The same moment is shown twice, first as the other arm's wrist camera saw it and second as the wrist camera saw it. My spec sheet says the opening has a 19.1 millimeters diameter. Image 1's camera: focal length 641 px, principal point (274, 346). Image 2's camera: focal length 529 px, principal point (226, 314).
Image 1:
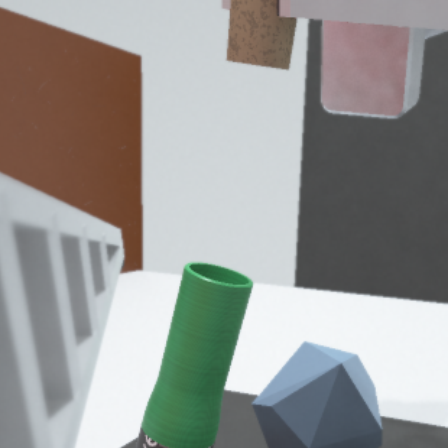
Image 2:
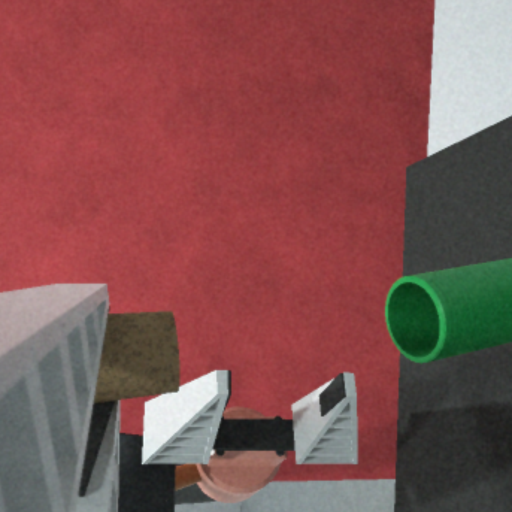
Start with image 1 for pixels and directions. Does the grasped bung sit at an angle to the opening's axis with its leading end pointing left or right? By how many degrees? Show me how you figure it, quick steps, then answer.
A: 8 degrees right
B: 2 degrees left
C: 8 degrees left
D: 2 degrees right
Leading end at (257, 65)
10 mm back along its center line: (262, 25)
If it were straight, that would be at (267, 26)
The difference has a component of 5.2 px left
At about 3.7 px/mm, that's 5.2 / 3.7 = 1.4 mm
Its back end leans asin(1.4 / 10) = 8° that way, so its leading end points right
Final answer: A
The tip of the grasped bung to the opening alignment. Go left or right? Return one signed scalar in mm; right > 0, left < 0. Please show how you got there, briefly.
Leading end at (257, 65), opening at (219, 273)
Gap along the axis ≈ 60.7 mm
Pushed straight in, it lands at (206, 270)
Its miss has a component of 13.8 px left
Scale that way ≈ 3.25 px/mm
Offset = 13.8 / 3.25 = 4.2 mm
Final answer: 4.2
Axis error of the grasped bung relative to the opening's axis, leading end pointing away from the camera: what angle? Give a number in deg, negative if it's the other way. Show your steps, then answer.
If it were straight, the grasped bung would be seen about 94° from end-on
It's seen about 89° from end-on
Its back end leans 94 - 89 = 5° towards the camera, so its leading end points away from the camera
Final answer: 5
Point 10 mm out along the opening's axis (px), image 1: (227, 243)
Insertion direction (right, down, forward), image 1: [-0.27, 0.91, 0.32]
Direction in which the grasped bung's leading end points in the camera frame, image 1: [-0.14, 0.90, 0.40]
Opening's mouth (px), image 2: (412, 319)
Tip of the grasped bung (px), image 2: (174, 351)
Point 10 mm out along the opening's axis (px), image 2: (378, 326)
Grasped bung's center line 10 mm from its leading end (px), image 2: (127, 355)
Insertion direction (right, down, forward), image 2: [0.93, -0.16, 0.33]
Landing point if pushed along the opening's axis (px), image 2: (403, 306)
